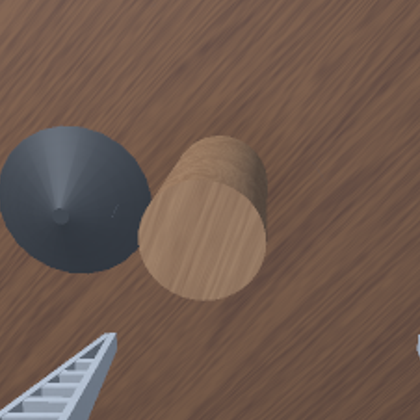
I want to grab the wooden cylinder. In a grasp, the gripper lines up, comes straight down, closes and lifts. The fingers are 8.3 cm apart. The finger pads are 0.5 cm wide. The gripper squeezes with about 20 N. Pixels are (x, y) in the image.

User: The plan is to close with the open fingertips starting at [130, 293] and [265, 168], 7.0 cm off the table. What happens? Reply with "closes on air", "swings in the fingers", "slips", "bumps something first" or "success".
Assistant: success
